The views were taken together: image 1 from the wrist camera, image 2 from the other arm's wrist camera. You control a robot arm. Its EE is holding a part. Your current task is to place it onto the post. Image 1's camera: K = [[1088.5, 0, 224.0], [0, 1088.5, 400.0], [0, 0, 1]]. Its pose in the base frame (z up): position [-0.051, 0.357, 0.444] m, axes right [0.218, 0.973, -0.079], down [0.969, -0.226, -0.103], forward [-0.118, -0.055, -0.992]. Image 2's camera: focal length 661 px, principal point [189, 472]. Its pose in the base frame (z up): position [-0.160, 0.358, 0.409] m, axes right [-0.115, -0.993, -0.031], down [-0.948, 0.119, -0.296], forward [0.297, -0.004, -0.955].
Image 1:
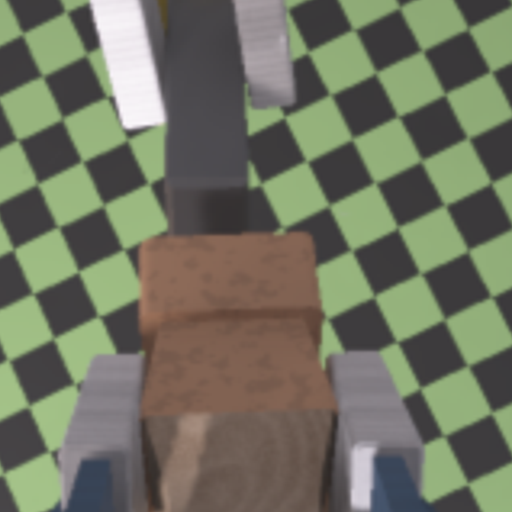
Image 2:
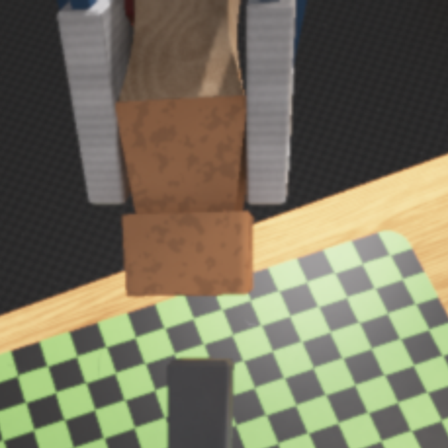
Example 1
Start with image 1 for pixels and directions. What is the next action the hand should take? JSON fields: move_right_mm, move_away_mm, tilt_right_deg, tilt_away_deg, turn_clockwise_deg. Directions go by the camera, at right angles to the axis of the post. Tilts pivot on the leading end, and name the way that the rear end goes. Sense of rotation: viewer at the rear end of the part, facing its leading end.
{"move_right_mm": -2.5, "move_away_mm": -3.7, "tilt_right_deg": -1, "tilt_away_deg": 5, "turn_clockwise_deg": 0}
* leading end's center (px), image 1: [227, 296]
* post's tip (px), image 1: [208, 213]
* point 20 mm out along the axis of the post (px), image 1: [209, 315]
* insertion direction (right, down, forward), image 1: [-0.02, -0.81, 0.59]
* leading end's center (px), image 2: [193, 293]
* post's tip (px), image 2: [202, 358]
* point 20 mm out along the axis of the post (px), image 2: [203, 258]
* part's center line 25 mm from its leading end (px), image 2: [191, 162]
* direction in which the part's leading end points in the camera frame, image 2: [0.02, 0.95, 0.30]
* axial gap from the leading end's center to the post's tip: 13.3 mm
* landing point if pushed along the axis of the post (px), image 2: [192, 357]
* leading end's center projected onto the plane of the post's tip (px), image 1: [225, 230]
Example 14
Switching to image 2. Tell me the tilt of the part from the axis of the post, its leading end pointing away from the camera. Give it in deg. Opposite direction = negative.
5
